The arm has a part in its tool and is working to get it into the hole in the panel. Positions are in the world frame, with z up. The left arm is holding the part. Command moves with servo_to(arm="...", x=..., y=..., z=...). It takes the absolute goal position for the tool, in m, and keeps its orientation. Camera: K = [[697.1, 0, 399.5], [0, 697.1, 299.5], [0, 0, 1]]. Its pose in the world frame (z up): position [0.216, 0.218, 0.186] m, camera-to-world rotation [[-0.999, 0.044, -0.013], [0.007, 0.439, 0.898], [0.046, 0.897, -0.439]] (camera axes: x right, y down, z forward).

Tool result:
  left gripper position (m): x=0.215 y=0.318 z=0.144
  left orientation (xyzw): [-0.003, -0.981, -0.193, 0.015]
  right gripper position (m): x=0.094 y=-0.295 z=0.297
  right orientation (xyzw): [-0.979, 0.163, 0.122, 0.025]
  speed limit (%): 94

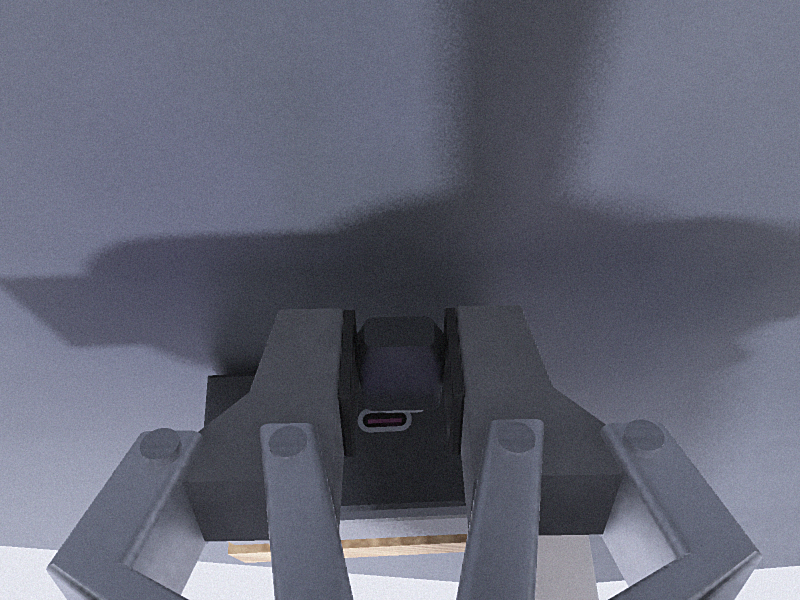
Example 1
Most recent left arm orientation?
[-0.003, -0.981, -0.193, 0.015]

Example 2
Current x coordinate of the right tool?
0.094

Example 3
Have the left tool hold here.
servo_to(arm="left", x=0.215, y=0.318, z=0.144)
